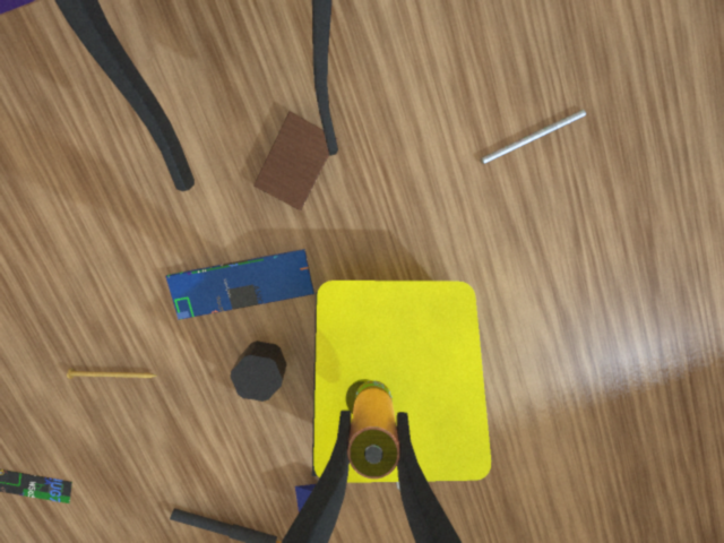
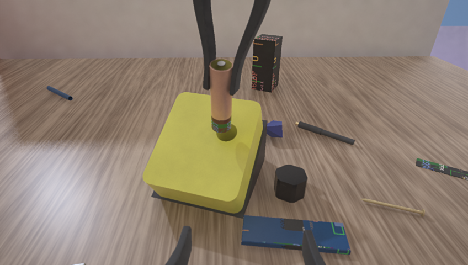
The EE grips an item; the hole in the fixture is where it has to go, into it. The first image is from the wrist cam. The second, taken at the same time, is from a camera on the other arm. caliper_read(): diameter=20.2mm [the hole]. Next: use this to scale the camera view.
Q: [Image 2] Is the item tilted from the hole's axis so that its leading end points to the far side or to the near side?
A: near side
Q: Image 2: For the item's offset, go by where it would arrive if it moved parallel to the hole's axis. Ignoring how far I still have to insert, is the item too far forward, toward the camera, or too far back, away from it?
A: It's too far back.
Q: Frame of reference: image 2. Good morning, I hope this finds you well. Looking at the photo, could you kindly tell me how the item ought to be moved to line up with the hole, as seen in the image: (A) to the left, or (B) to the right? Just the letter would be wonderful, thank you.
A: B
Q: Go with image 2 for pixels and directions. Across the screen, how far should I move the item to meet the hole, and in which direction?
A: 3 mm to the right
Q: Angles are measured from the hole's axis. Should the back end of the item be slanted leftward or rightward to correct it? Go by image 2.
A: It should be slanted leftward.
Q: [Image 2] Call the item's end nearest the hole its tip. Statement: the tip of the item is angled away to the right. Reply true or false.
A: false
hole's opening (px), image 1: [364, 398]
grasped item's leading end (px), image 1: [373, 398]
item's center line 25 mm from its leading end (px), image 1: [373, 414]
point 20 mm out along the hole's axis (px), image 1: [367, 398]
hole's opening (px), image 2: [226, 132]
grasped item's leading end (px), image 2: [221, 126]
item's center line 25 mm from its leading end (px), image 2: [221, 105]
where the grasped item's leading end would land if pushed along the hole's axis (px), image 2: [223, 131]
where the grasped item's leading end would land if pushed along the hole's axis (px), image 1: [371, 398]
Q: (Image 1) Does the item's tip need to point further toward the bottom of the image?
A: Yes
